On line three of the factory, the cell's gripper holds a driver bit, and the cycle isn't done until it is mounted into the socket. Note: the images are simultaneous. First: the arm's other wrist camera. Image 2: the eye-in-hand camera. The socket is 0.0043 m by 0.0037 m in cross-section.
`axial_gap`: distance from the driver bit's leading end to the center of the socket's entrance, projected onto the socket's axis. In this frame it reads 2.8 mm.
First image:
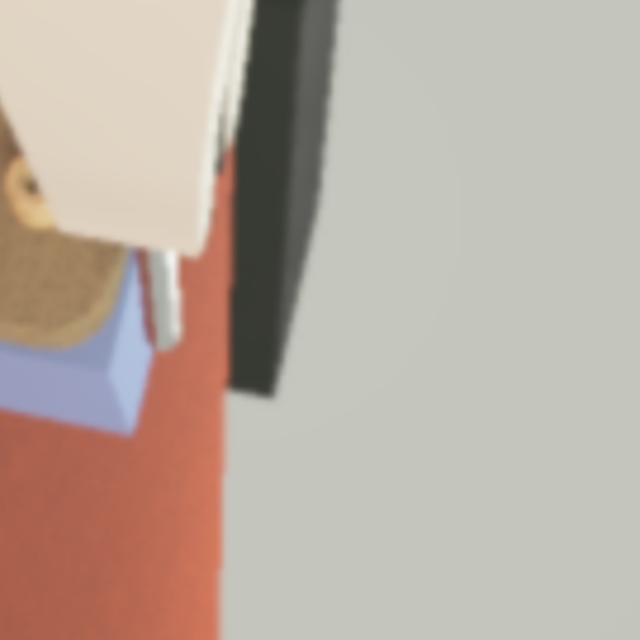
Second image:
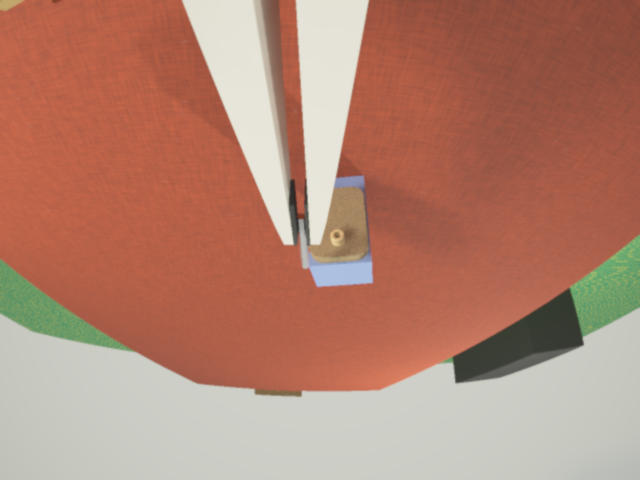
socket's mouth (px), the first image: (35, 178)
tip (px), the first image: (162, 336)
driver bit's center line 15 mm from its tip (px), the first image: (156, 266)
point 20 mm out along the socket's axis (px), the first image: (6, 97)
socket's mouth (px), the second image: (337, 234)
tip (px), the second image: (305, 265)
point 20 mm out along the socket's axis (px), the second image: (332, 212)
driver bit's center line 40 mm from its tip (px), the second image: (301, 219)
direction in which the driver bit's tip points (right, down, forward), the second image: [0.00, 0.52, 0.86]
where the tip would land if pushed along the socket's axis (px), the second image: (306, 268)
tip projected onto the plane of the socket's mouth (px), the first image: (164, 345)

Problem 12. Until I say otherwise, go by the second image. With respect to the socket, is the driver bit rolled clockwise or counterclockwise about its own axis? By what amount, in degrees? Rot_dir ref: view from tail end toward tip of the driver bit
Unclear from this view: probably between 11 degrees clockwise and 23 degrees counterclockwise. I'd look again from closer, or from another side.

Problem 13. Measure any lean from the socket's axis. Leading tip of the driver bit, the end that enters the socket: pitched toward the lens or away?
Away

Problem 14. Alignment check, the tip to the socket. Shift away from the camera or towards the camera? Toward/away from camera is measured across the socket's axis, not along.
away

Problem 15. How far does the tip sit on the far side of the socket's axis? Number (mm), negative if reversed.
-13.8

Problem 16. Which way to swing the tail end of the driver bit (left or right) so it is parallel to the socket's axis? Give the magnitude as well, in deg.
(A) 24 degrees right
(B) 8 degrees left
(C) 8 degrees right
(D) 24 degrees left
B

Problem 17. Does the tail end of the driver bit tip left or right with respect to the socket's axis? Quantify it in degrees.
right, 8 degrees
